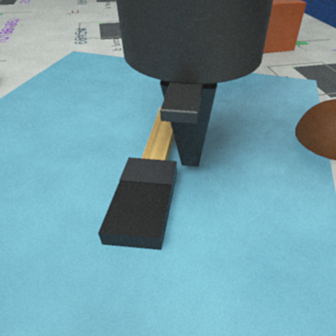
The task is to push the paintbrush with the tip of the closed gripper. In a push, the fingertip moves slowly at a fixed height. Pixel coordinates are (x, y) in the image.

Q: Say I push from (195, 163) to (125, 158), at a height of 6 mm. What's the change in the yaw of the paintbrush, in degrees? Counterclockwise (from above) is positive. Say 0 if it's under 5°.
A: 31
